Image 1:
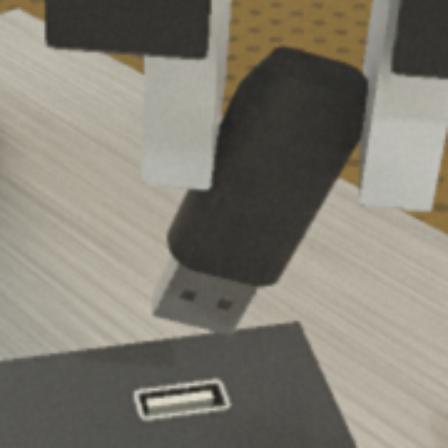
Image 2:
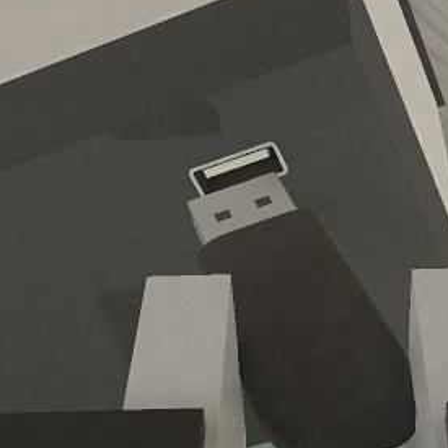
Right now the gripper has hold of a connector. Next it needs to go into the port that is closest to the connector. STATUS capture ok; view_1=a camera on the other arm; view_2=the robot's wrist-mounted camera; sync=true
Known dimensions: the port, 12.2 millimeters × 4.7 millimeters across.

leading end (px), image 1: (191, 316)
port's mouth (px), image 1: (181, 399)
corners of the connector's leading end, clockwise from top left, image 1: (150, 294), (229, 314), (231, 337), (151, 317)
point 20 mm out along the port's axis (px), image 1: (186, 298)
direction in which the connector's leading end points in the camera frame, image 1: [-0.27, 0.74, 0.62]
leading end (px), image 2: (234, 199)
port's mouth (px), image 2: (238, 171)
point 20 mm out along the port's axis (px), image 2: (231, 258)
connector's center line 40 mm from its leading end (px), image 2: (341, 407)
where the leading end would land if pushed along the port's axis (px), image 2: (239, 146)
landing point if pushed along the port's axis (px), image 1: (187, 379)
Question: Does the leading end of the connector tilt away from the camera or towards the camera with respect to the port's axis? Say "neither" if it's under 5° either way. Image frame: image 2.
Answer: neither
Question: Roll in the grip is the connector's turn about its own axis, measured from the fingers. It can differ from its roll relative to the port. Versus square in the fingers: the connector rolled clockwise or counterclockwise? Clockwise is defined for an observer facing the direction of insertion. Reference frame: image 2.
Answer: counterclockwise
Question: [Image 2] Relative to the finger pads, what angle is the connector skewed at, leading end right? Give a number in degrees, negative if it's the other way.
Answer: -18
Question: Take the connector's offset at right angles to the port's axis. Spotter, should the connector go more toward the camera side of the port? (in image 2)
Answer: No
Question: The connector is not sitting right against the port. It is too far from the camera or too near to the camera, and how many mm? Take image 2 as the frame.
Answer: Too near to the camera, by 4.2 mm.
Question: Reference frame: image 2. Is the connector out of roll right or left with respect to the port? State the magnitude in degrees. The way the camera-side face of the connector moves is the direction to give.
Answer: right, 11°
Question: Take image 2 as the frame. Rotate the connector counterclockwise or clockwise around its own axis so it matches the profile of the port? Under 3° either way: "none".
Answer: counterclockwise
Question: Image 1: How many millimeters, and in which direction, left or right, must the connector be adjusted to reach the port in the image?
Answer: 0.7 mm, left
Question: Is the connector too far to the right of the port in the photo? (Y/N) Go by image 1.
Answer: Y
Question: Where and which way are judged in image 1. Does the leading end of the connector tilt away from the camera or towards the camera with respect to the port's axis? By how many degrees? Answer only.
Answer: 0°
